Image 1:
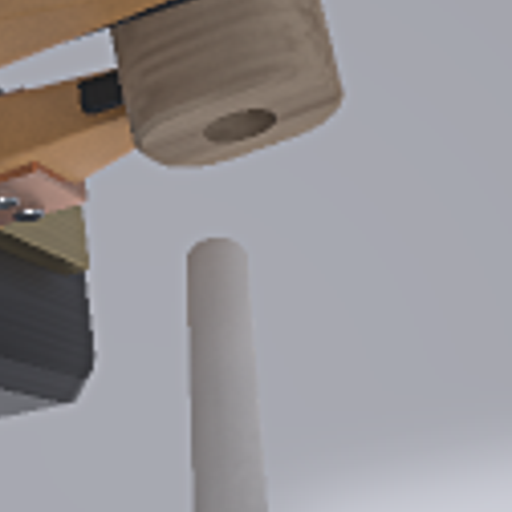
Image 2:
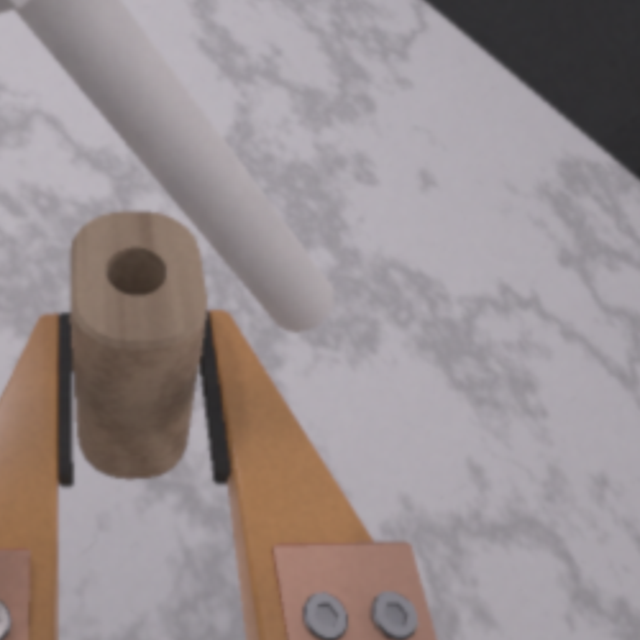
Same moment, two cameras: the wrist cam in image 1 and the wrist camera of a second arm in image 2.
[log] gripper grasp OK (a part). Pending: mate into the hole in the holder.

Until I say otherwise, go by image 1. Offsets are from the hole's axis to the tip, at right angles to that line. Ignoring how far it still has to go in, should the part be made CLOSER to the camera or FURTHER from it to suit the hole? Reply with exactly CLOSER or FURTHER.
CLOSER
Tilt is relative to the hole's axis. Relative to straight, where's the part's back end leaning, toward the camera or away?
It's leaning toward the camera.
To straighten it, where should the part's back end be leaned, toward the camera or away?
It should be leaned away from the camera.
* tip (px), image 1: [217, 261]
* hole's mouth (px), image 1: [239, 126]
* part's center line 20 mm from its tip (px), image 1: [222, 363]
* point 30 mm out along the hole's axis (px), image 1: [292, 362]
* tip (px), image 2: [302, 303]
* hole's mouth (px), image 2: [136, 271]
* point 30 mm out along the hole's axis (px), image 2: [142, 116]
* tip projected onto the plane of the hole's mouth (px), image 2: [291, 342]
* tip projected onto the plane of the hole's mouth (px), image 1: [204, 201]
